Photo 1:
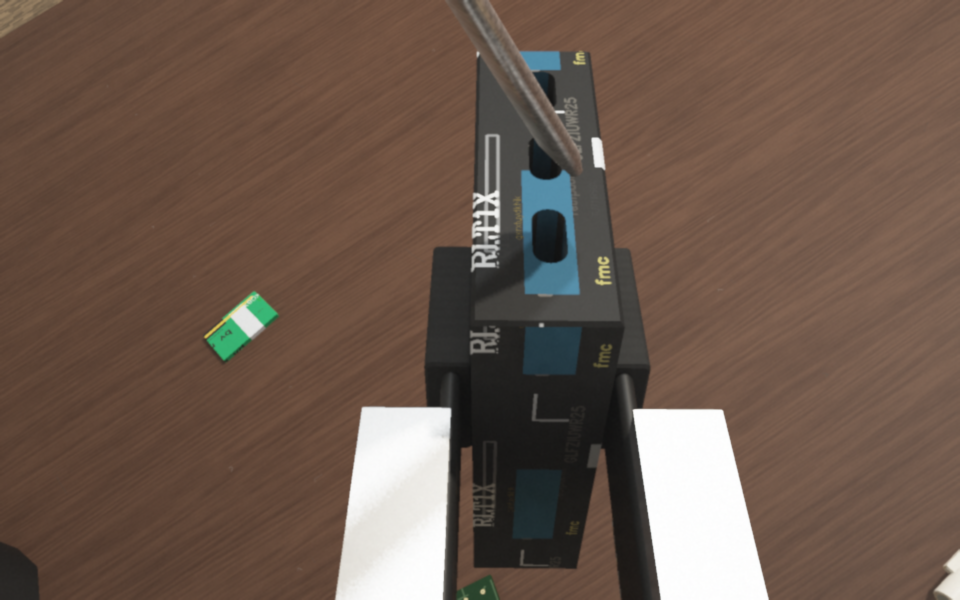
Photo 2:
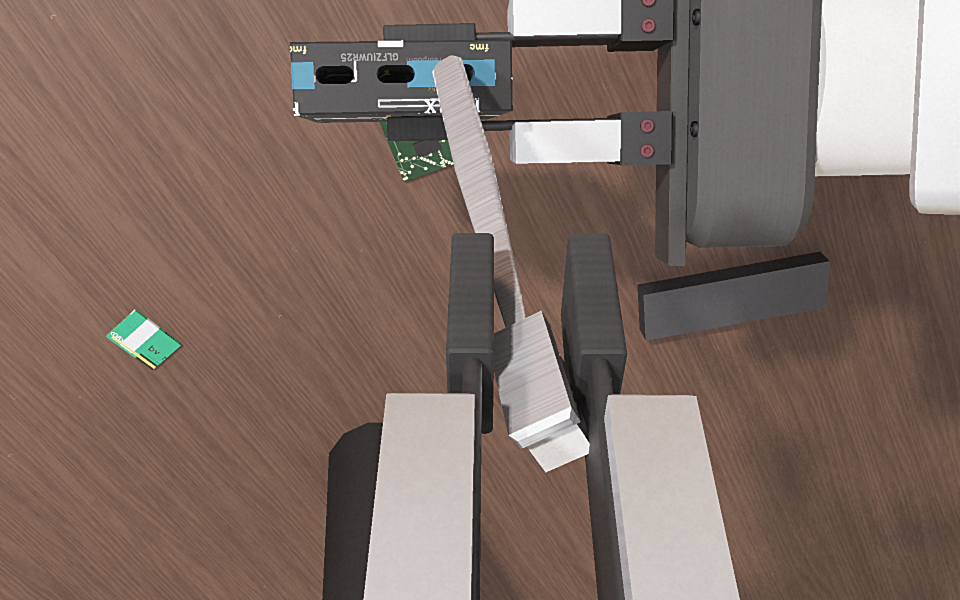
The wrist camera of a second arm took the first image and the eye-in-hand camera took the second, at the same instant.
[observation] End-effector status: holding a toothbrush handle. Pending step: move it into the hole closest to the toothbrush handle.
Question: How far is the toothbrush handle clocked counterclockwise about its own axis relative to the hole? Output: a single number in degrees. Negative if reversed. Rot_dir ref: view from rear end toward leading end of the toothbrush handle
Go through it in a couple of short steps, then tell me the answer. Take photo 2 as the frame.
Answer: Across its leading end, its midline runs from [437, 66] to [454, 56]
Matched to the hole, that would run from [436, 61] to [455, 61]
So it's rolled about 29° counterclockwise
So: 29
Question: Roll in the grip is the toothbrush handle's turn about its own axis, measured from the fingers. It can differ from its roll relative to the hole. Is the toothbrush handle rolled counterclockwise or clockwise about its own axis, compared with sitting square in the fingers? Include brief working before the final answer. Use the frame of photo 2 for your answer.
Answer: Across its leading end, its midline runs from [437, 66] to [454, 56]
Square in the fingers, that would run from [436, 62] to [455, 61]
So it's rolled about 27° counterclockwise
So: counterclockwise
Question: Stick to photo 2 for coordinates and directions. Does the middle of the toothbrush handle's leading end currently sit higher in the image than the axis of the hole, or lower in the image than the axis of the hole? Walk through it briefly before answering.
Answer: Leading end at [445, 61], hole at [456, 73]
Gap along the axis ≈ 10.4 mm
Pushed straight in, it lands at [444, 64]
Its miss has a component of 8.0 px up in the image
Scale that way ≈ 3.44 px/mm
Offset = 8.0 / 3.44 = 2.3 mm
So: higher
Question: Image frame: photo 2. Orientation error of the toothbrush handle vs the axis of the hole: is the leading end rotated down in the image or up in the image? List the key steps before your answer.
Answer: Leading end at [445, 61]
50 mm back along its center line: [468, 144]
If it were straight, that would be at [457, 40]
The difference has a component of 102.5 px down in the image
At about 4.33 px/mm, that's 102.5 / 4.33 = 23.7 mm
Its rear end leans asin(23.7 / 50) = 28° that way, so its leading end points up in the image
So: up
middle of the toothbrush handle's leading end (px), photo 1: [569, 166]
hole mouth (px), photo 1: [549, 235]
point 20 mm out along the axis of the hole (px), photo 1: [558, 127]
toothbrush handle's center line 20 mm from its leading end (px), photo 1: [505, 63]
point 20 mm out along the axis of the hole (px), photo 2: [460, 66]
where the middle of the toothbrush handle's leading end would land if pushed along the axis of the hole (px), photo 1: [564, 218]
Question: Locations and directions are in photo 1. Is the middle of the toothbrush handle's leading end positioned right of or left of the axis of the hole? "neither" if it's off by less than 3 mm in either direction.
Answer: neither
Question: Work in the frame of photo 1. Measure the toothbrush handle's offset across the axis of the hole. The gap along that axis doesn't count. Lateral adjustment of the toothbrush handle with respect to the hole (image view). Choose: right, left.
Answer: Left
